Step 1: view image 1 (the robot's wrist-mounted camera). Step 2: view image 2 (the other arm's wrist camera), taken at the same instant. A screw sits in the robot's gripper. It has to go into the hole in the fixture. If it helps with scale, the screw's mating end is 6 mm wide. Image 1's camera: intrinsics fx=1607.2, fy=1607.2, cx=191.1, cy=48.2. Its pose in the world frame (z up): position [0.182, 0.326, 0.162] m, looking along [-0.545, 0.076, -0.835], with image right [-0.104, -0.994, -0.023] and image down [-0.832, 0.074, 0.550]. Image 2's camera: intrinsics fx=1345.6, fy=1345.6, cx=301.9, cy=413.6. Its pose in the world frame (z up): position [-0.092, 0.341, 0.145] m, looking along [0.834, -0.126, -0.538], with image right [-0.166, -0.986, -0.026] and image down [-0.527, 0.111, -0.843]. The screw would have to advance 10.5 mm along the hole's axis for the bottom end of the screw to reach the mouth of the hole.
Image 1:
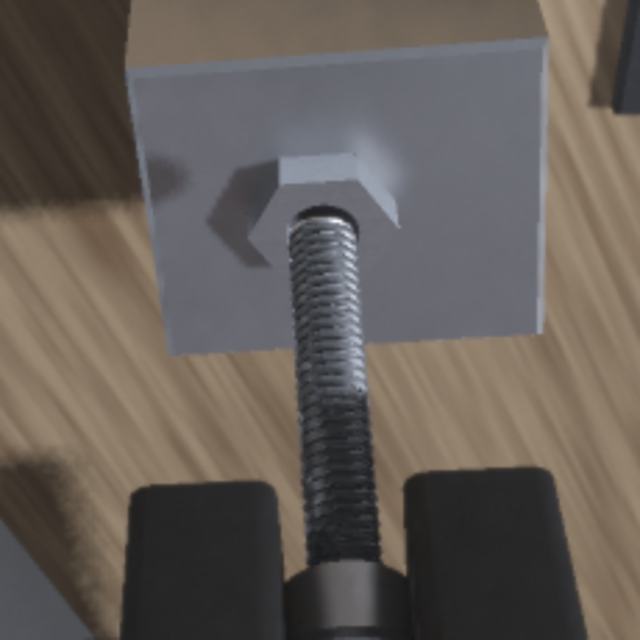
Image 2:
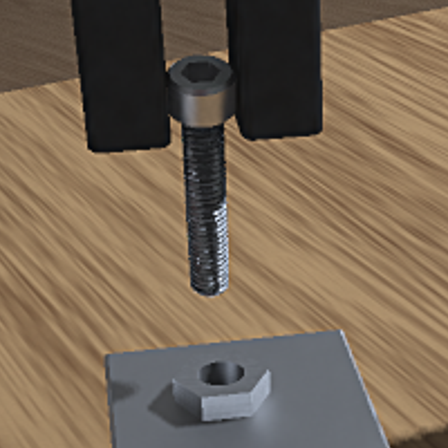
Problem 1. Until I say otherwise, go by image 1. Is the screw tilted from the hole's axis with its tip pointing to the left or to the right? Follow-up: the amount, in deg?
0°
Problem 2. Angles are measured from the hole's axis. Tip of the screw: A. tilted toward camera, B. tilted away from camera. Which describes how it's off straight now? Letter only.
A
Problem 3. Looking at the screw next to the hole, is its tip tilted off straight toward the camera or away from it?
Its tip is tilted off toward the camera.
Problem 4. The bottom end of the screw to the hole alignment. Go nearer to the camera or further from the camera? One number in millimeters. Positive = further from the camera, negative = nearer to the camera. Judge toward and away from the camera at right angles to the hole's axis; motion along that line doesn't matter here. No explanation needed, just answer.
8.8
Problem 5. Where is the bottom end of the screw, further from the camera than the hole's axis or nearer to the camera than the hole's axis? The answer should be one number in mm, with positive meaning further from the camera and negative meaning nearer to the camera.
-8.8
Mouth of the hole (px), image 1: (322, 233)
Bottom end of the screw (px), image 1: (321, 234)
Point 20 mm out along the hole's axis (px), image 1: (333, 384)
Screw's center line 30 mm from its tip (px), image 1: (344, 562)
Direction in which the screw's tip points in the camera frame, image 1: [-0.01, -0.75, 0.66]
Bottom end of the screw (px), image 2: (209, 284)
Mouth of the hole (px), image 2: (221, 373)
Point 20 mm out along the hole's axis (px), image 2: (212, 252)
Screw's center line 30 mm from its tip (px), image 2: (202, 118)
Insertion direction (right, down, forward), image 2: [0.03, 0.84, 0.54]
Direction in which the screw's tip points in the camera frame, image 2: [-0.02, 0.68, 0.74]
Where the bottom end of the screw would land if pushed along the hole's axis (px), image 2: (213, 345)
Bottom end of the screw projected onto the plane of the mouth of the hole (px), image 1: (316, 161)
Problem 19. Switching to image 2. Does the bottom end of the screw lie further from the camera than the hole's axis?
Yes
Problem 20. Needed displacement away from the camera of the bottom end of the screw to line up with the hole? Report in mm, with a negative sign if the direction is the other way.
-8.7
